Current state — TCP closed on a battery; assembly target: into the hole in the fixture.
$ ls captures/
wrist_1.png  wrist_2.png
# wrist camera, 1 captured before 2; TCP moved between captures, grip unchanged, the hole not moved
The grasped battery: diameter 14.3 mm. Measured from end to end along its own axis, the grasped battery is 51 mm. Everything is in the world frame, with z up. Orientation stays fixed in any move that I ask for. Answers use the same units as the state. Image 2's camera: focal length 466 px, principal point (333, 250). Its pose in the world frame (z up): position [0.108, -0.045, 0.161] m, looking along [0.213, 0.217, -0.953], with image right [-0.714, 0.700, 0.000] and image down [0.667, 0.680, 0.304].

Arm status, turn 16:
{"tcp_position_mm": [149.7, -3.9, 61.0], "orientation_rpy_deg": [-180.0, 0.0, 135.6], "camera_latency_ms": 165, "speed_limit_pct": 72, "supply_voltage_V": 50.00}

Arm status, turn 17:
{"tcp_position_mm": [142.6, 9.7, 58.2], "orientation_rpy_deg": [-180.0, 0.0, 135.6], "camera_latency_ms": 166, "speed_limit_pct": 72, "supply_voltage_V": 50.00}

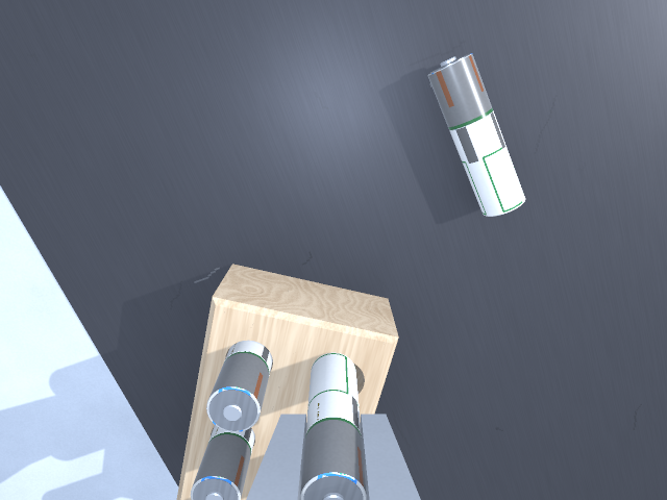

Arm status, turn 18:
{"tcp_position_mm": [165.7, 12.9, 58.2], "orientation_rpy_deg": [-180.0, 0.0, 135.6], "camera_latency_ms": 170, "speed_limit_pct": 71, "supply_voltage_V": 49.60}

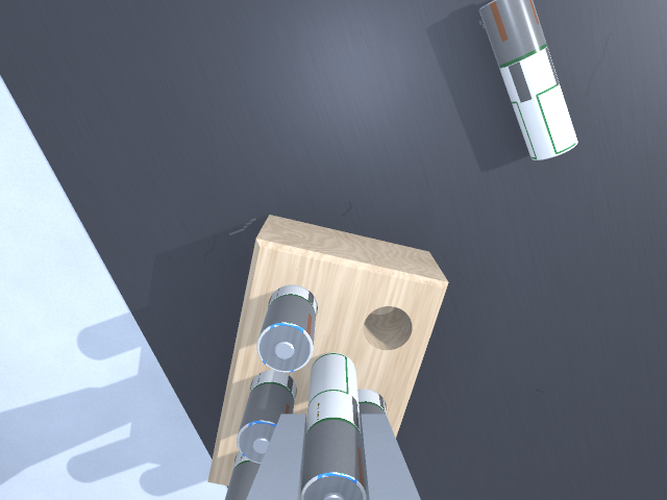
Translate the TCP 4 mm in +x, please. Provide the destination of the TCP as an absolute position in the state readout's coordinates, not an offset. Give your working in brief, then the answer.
Now at [165.7, 12.9, 58.2]
Move by [4.0, 0.0, 0.0]
x: 165.7 + 4.0 = 169.7
y: 12.9 + 0.0 = 12.9
z: 58.2 + 0.0 = 58.2
Answer: [169.7, 12.9, 58.2]
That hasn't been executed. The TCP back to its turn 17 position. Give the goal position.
[142.6, 9.7, 58.2]
